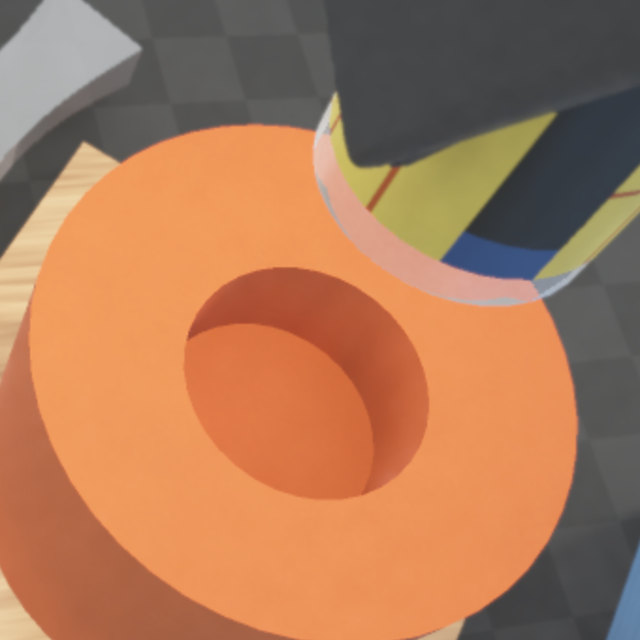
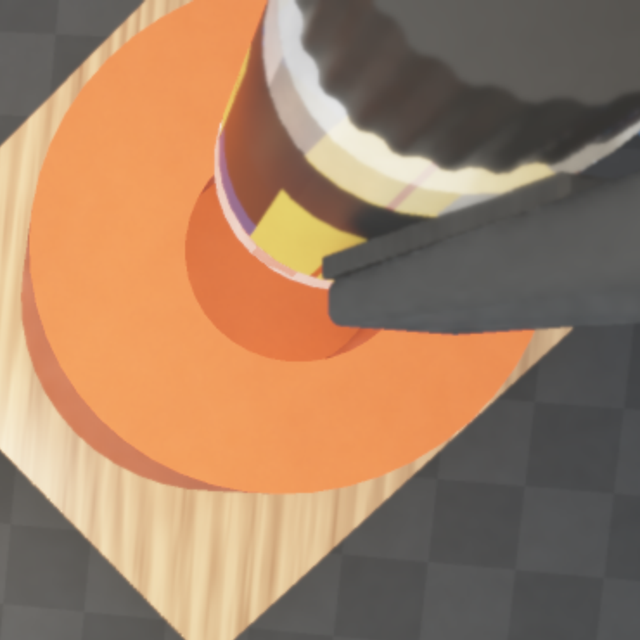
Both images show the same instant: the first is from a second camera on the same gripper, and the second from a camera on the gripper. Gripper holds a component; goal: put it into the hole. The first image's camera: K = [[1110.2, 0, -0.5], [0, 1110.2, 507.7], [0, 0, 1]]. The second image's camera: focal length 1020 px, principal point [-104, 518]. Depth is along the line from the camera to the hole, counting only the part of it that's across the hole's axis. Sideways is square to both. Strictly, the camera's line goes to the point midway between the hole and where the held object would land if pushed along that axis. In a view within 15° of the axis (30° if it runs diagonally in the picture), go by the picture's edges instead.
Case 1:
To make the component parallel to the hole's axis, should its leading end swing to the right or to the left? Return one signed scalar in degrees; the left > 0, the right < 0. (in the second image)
5

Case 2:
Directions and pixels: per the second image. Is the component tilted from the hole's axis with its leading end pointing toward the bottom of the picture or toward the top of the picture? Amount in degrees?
0 degrees

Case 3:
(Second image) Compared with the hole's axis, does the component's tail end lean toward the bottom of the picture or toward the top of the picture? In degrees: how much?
0 degrees

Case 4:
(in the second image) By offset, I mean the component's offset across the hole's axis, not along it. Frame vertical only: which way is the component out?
Toward the top

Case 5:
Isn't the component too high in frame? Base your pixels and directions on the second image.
Yes
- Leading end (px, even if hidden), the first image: [443, 198]
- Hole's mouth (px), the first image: [308, 379]
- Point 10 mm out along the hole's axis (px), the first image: [348, 336]
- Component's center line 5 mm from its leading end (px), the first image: [472, 159]
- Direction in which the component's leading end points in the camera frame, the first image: [-0.13, 0.42, 0.90]
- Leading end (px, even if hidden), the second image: [347, 161]
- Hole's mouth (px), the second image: [301, 246]
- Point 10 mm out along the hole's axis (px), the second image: [327, 227]
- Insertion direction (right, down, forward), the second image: [0.09, -0.04, 0.99]
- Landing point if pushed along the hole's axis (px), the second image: [270, 231]
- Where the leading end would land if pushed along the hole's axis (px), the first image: [312, 346]

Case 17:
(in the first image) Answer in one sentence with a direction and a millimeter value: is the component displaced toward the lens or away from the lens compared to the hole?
It is displaced 3.8 mm away from the lens.

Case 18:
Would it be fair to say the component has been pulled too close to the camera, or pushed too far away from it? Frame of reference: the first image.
pushed

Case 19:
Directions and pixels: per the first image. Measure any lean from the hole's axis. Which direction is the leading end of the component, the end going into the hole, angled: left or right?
right

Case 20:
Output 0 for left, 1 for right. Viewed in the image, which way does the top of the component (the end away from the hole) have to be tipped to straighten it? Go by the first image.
1
